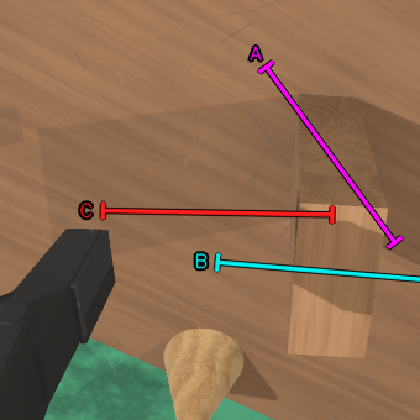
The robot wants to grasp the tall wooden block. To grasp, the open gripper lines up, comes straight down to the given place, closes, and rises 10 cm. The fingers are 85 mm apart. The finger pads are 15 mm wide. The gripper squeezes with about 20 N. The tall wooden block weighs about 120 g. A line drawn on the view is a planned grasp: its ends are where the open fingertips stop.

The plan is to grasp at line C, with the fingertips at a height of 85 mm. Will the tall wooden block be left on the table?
Yes.
